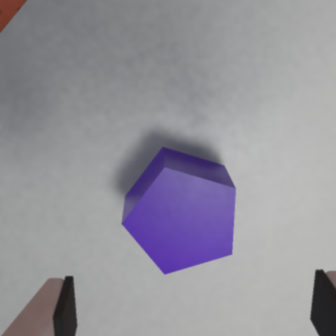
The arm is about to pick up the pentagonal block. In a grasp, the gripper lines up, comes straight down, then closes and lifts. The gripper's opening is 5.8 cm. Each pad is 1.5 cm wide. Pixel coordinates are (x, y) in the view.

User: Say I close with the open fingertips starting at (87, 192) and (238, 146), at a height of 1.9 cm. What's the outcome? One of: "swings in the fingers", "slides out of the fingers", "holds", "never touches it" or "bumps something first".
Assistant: slides out of the fingers
